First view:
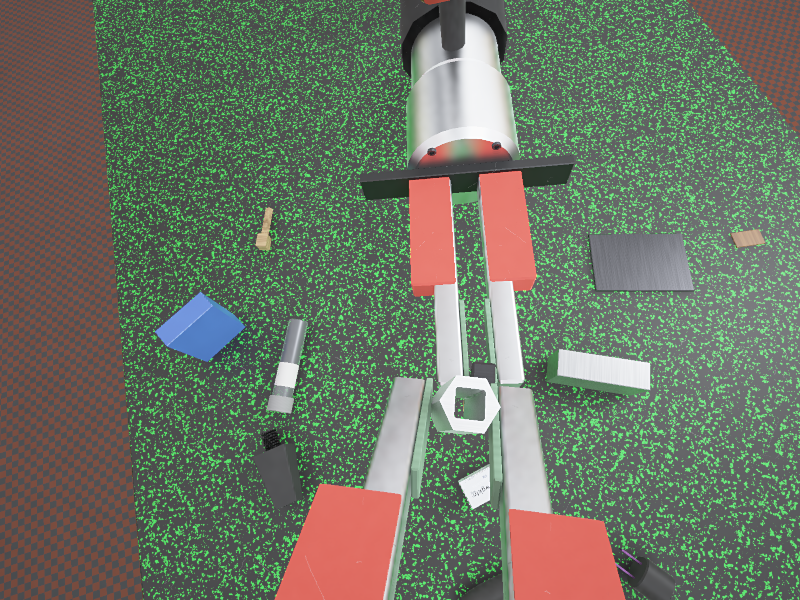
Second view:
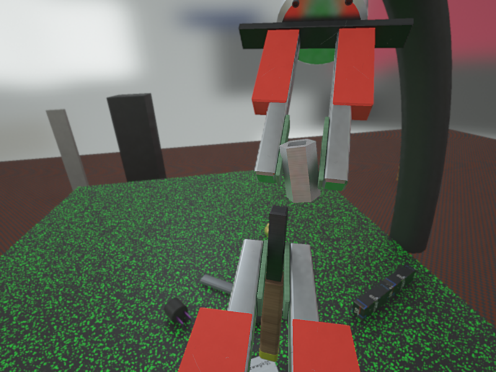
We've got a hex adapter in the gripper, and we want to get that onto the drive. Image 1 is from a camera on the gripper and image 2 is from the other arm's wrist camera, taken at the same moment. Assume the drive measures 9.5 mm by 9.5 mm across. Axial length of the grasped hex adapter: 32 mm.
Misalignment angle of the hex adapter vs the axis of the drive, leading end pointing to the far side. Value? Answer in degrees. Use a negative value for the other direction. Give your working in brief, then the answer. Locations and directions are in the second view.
If it were straight, the hex adapter would be seen about 65° from end-on
It's seen about 65° from end-on
Its rear end leans 65 - 65 = 0°
So: 0
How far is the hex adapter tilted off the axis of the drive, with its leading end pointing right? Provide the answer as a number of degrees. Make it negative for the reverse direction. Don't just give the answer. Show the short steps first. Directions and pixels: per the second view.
Leading end at [303, 196]
30 mm back along its center line: [297, 147]
If it were straight, that would be at [308, 146]
The difference has a component of 11.1 px left
At about 1.86 px/mm, that's 11.1 / 1.86 = 6.0 mm
Its rear end leans asin(6.0 / 30) = 12° that way, so its leading end points right
So: 12
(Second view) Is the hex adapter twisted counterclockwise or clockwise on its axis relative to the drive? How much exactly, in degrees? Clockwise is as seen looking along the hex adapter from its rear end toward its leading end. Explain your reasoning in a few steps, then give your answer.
Across its leading end, its midline runs from [287, 197] to [319, 195]
Matched to the drive, that would run from [287, 197] to [319, 195]
So it's rolled about 0°
So: 0 degrees
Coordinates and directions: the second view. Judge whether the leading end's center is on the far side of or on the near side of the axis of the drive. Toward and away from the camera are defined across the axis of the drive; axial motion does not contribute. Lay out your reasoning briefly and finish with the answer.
Leading end at [303, 196], drive at [279, 209]
Gap along the axis ≈ 2.1 mm
Pushed straight on, it lands at [303, 199]
Its miss has a component of 12.0 px to the far side
Scale that way ≈ 0.8 px/mm
Offset = 12.0 / 0.8 = 15.0 mm
So: Far side
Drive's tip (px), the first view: [483, 373]
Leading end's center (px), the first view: [451, 410]
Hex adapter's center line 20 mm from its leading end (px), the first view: [462, 406]
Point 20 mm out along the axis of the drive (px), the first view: [486, 364]
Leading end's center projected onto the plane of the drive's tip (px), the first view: [451, 410]
